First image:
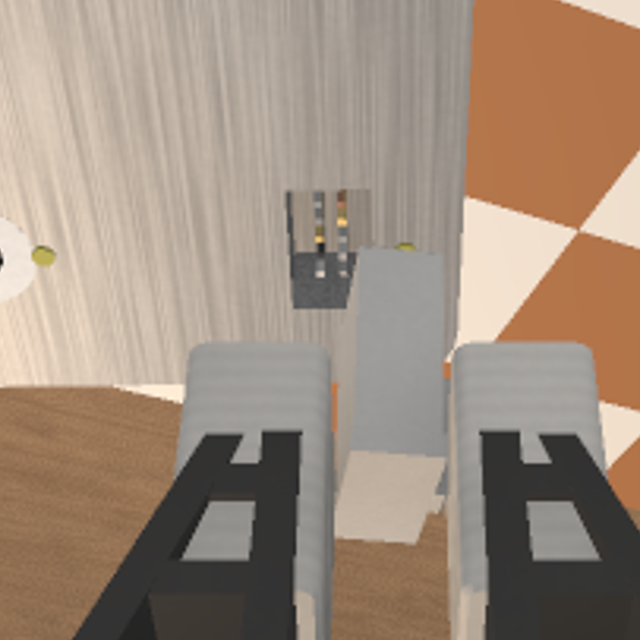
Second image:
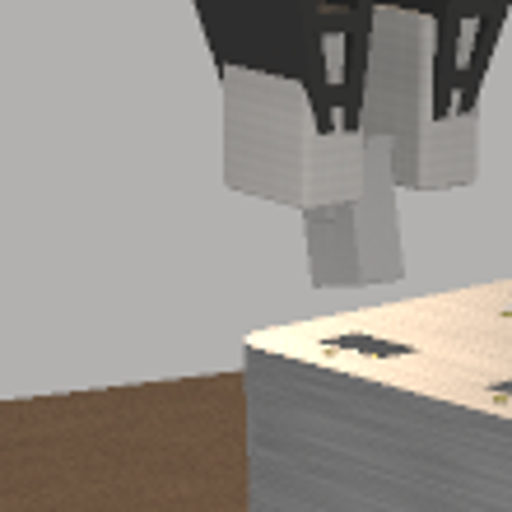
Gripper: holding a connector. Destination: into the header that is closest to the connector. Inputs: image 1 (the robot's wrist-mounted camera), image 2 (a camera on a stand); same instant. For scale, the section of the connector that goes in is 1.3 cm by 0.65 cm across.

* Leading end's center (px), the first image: (389, 294)
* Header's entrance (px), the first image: (330, 251)
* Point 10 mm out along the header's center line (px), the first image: (329, 334)
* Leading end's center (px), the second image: (358, 283)
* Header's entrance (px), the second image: (368, 345)
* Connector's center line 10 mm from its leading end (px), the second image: (348, 206)
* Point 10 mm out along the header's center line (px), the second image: (366, 271)
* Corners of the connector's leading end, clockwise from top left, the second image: (312, 287), (354, 281), (405, 279), (362, 285)
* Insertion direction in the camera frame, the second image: [0.02, 0.94, 0.34]
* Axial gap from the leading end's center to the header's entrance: 9.8 mm
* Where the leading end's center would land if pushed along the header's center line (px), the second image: (360, 357)
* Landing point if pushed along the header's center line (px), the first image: (387, 213)
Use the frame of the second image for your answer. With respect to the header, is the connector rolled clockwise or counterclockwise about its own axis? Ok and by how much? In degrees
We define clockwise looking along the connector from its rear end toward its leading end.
8° clockwise
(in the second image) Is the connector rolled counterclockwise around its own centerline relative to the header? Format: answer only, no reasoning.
No
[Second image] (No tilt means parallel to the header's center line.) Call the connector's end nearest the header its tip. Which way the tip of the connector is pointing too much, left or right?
It points too much to the right.
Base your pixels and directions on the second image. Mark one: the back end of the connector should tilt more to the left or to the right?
right
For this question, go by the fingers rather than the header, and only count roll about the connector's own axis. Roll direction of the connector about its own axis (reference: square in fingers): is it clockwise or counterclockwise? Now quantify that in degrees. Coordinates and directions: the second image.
8° clockwise
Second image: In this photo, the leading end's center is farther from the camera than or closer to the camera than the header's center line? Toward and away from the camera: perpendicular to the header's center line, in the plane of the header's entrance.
Closer
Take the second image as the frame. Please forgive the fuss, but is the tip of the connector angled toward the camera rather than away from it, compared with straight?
Yes
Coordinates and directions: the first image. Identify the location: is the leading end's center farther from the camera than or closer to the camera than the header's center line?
Closer
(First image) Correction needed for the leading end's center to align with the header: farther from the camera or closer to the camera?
Farther
